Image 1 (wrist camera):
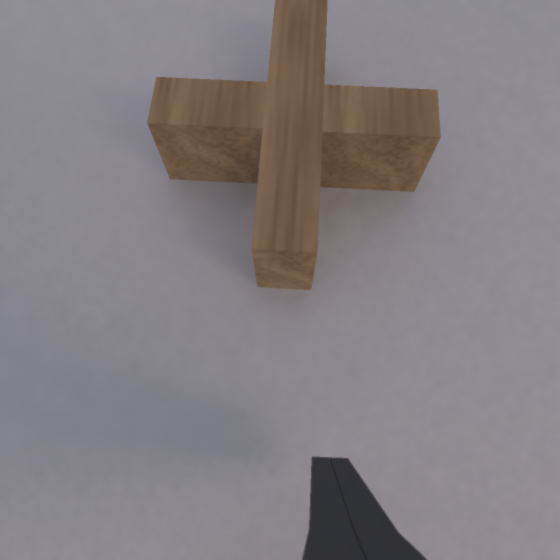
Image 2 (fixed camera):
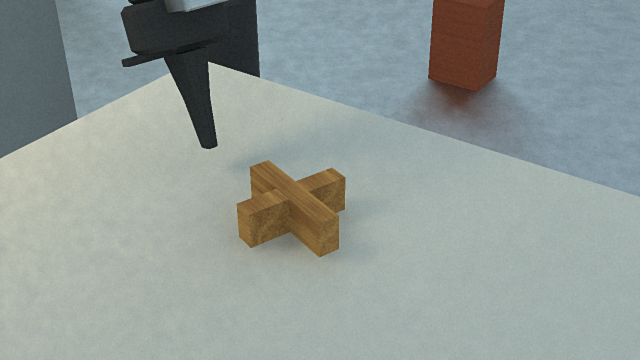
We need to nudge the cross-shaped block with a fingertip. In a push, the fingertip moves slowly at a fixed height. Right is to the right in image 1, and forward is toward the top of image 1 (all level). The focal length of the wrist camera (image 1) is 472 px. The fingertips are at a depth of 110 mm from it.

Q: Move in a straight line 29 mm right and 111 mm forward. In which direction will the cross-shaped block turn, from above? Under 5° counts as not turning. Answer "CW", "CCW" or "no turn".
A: CCW

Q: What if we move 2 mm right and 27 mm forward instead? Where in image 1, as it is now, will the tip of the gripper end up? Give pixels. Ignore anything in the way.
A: [332, 370]
